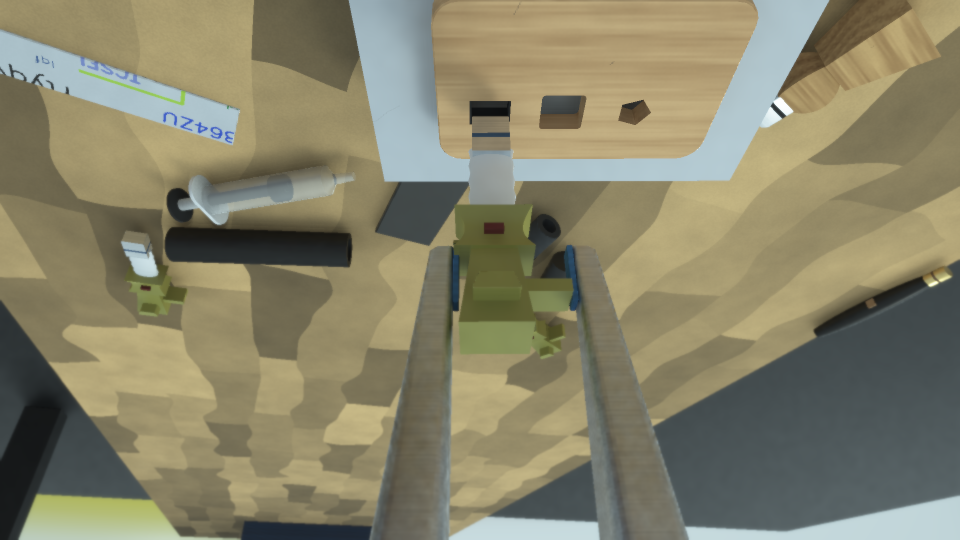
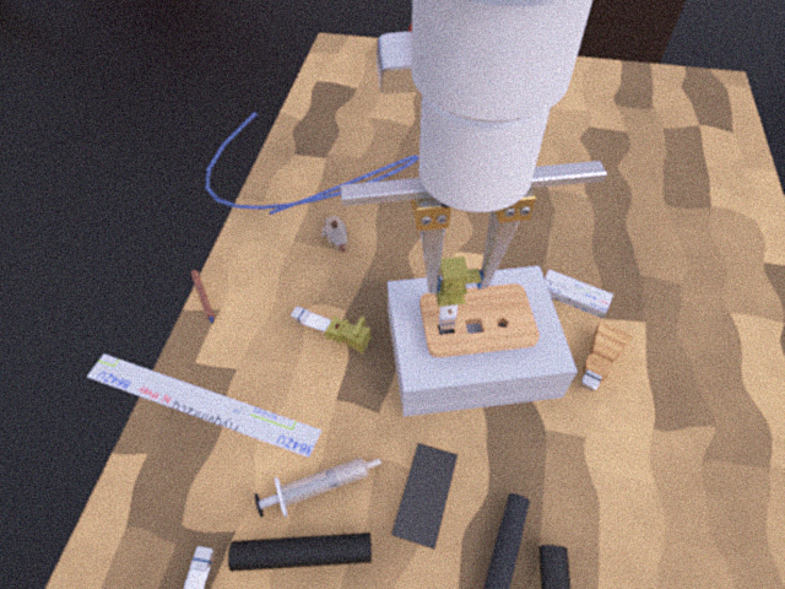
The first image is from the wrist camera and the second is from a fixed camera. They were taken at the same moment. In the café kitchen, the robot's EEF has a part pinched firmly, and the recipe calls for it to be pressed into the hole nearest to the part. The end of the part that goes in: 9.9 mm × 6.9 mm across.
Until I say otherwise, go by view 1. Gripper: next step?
It's lined up and straight, so push it straight in.
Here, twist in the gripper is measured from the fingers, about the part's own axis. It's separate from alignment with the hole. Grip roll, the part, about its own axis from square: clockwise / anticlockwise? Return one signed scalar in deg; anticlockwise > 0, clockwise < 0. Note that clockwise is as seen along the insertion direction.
0
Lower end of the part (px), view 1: (490, 125)
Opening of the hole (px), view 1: (489, 112)
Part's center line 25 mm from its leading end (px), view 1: (492, 194)
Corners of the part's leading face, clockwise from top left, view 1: (473, 116), (507, 116), (506, 134), (473, 134)
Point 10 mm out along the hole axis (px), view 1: (490, 138)
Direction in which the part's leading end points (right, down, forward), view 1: [-0.01, -0.84, 0.55]
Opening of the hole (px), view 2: (446, 329)
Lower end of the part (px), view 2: (446, 325)
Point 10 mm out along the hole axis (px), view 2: (447, 321)
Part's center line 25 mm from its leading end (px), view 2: (449, 304)
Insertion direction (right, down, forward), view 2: [0.01, 0.59, 0.81]
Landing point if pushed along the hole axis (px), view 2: (446, 329)
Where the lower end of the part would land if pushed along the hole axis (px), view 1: (489, 112)
